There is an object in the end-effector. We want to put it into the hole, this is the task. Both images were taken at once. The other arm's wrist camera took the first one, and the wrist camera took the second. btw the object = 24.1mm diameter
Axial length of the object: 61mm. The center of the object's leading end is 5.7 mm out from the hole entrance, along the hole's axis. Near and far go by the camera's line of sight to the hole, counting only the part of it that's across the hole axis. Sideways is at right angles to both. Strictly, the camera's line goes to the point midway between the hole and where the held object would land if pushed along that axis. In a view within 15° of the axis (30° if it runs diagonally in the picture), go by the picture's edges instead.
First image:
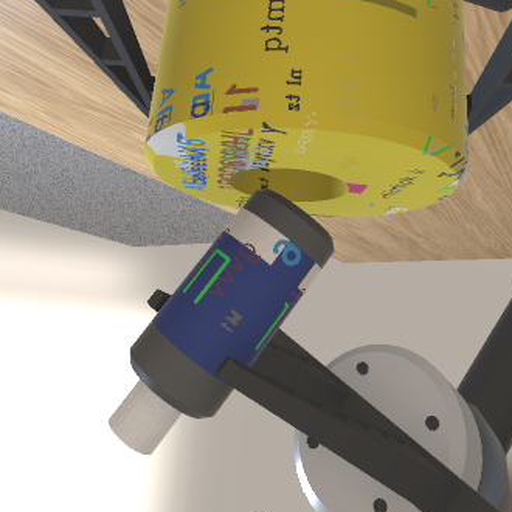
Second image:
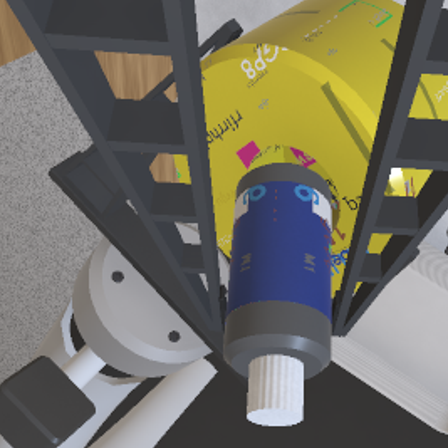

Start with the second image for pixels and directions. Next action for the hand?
Tilt the object's tail end 34° up in the image and 2° away from the camera, pivoting on its leading end. Shift the object 2.8 mm down in the image and 4.7 mm away from the camera. Then guide it straight in.
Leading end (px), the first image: [299, 215]
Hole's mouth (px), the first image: [288, 186]
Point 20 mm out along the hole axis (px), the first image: [282, 271]
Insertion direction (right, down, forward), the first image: [0.06, -0.94, 0.33]
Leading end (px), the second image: [283, 189]
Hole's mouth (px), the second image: [292, 196]
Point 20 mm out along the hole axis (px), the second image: [251, 235]
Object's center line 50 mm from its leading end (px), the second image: [276, 370]
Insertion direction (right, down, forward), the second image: [0.49, -0.63, 0.60]
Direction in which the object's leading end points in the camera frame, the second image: [0.02, -0.91, 0.42]
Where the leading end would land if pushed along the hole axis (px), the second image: [294, 179]
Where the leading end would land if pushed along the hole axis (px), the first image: [300, 192]
